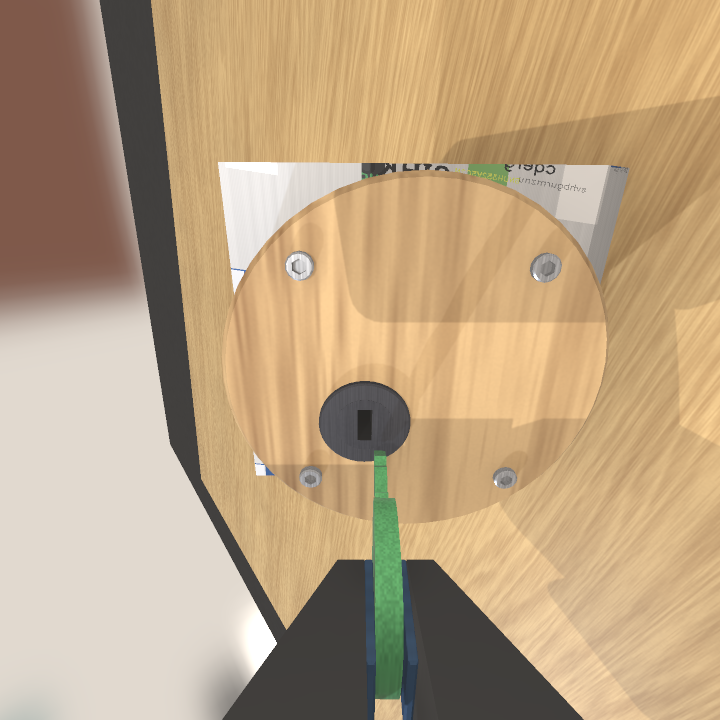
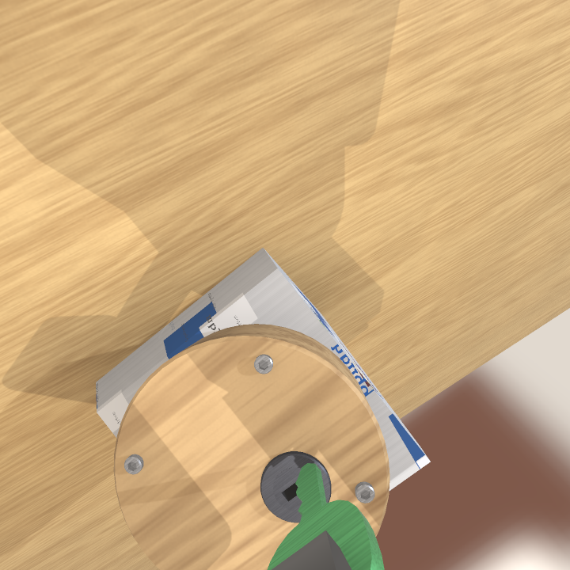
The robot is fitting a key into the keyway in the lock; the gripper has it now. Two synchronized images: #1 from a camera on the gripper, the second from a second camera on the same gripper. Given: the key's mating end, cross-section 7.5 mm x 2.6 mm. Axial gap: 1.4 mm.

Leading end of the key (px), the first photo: (379, 454)
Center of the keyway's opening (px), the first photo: (364, 425)
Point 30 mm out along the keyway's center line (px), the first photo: (366, 526)
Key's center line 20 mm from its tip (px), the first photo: (382, 523)
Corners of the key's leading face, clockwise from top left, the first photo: (374, 450), (385, 450), (384, 458), (373, 458)
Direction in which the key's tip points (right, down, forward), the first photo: [0.02, -0.44, 0.90]
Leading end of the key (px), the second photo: (307, 468)
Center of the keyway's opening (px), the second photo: (295, 489)
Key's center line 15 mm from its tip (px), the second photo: (311, 506)
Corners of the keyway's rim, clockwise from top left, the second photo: (281, 492), (302, 476), (309, 485), (288, 501)
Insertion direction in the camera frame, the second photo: [0.06, -0.04, 1.00]
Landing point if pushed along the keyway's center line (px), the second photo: (307, 465)
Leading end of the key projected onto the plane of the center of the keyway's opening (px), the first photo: (379, 450)
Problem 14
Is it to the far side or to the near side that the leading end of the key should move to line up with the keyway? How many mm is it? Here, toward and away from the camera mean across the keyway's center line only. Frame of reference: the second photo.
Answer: Far side, 7 mm
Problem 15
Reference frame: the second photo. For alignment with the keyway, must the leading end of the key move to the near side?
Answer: No
